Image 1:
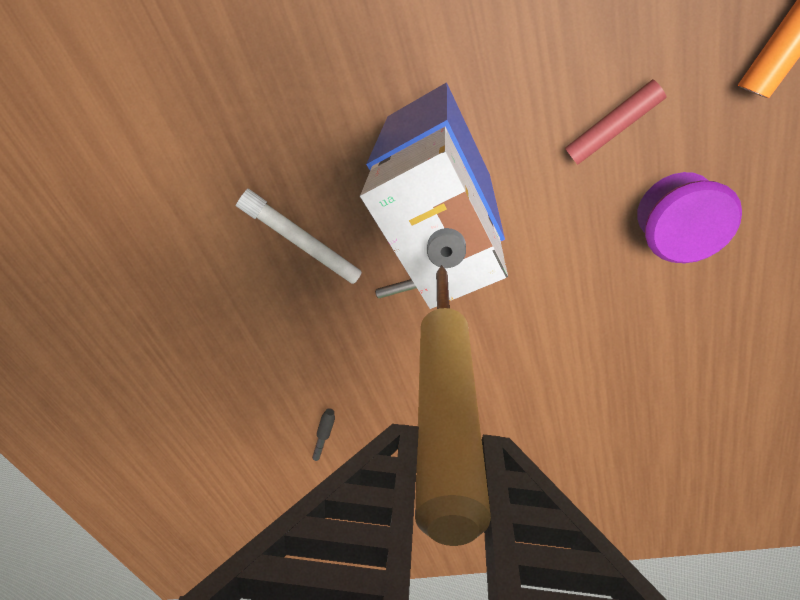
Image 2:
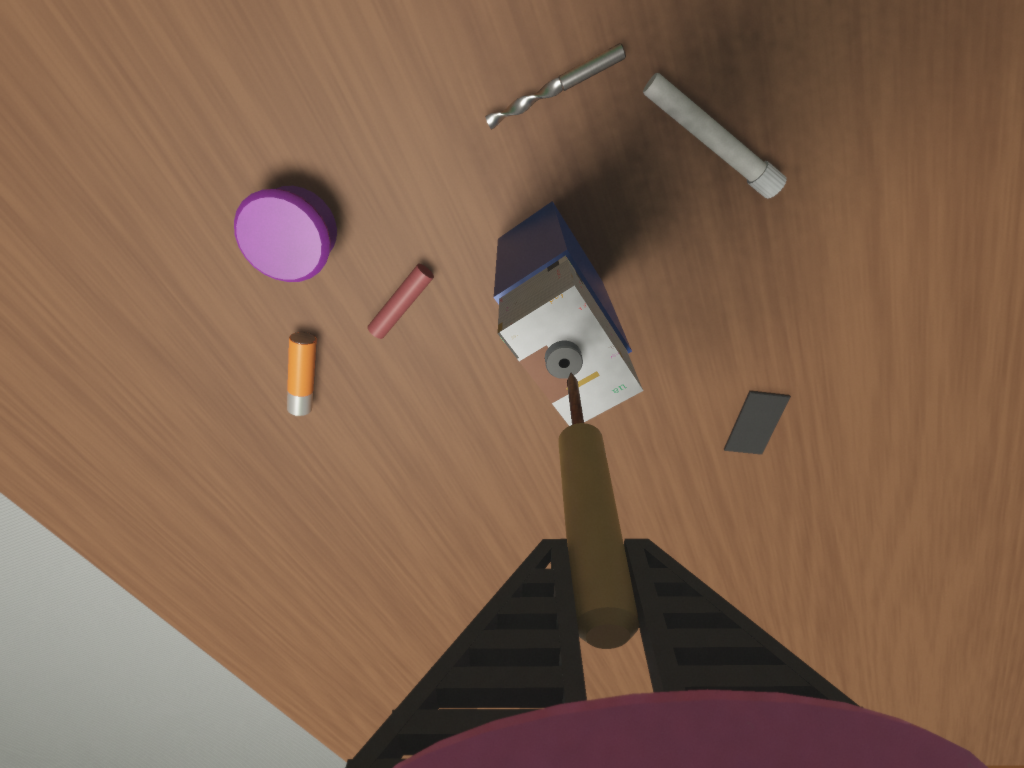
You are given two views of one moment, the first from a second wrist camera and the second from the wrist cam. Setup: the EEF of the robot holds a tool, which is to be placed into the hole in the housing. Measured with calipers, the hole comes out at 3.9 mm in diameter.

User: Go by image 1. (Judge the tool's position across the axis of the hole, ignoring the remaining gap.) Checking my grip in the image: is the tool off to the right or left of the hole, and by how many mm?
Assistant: Left, 2 mm
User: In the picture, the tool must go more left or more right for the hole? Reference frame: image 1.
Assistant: More right
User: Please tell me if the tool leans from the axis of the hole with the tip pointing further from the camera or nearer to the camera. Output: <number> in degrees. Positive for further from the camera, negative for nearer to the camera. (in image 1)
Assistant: 2
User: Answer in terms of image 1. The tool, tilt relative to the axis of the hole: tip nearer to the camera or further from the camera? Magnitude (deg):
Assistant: 2° further
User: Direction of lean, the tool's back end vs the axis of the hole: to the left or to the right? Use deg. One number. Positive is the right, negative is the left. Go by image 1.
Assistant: 2
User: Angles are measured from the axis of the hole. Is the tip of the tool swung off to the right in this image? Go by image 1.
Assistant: No.
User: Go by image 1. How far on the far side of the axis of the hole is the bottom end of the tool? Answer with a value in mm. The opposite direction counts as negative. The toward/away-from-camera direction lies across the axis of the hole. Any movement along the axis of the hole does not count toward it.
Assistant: 1
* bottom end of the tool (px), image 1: [441, 265]
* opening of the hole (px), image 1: [446, 251]
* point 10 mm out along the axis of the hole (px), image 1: [446, 266]
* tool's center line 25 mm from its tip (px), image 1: [443, 308]
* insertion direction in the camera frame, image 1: [0.08, -0.54, 0.83]
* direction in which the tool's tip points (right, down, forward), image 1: [0.05, -0.52, 0.85]
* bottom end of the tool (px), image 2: [571, 373]
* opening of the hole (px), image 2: [564, 363]
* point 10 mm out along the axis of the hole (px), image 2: [567, 378]
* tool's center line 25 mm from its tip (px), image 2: [577, 419]
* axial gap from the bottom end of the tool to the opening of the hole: 8 mm
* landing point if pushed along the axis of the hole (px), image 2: [568, 360]
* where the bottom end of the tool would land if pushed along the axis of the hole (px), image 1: [441, 253]
